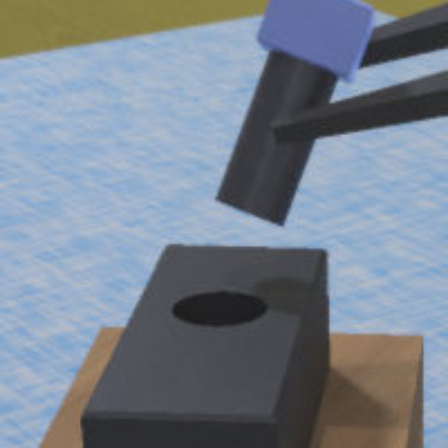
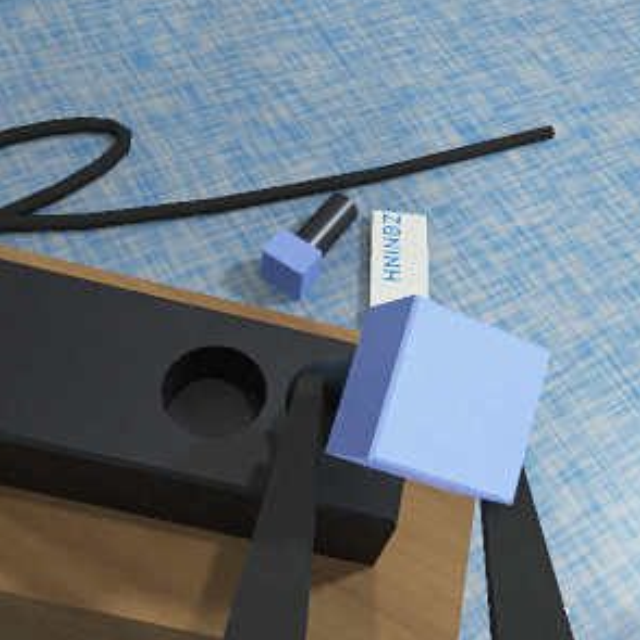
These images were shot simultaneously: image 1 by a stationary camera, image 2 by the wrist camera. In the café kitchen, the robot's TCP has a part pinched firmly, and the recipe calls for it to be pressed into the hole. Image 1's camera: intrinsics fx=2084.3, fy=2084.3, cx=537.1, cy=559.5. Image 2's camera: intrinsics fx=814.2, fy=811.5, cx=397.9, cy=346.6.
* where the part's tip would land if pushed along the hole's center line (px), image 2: (320, 433)
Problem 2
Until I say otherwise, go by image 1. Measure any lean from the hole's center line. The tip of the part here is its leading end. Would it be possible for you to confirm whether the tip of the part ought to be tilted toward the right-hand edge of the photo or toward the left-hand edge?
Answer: It ought to be tilted toward the right-hand edge.
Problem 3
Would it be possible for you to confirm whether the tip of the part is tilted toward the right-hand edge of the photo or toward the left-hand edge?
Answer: It is tilted toward the left-hand edge.
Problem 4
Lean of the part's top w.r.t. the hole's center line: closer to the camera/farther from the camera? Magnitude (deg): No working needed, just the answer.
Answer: 17.5° farther
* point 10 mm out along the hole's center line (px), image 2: (214, 364)
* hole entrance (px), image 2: (214, 390)
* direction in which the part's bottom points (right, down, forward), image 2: [-0.43, 0.07, 0.90]
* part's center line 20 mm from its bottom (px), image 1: (284, 119)
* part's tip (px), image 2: (327, 403)
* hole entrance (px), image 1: (219, 308)
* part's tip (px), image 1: (249, 213)
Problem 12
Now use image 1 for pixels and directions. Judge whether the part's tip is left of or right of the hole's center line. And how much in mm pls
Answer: 6.6 mm right
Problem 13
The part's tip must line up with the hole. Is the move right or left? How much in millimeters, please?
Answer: 6.6 mm left
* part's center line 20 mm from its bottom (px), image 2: (375, 402)
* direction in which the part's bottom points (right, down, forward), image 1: [-0.37, 0.92, 0.12]
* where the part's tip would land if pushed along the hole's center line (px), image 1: (251, 272)
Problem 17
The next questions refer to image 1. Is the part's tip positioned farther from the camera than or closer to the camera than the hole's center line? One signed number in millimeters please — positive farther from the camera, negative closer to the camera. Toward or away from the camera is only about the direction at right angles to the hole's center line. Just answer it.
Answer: 19.4
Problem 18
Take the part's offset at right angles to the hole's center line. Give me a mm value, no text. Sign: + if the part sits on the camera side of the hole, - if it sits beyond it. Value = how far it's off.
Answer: -19.4
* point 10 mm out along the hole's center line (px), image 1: (217, 260)
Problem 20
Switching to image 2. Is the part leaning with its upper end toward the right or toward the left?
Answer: Its upper end is leaning toward the right.
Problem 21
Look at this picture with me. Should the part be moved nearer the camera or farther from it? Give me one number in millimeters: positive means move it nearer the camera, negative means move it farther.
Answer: -6.7 mm
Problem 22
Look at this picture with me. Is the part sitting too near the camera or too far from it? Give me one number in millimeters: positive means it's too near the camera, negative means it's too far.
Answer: +6.7 mm
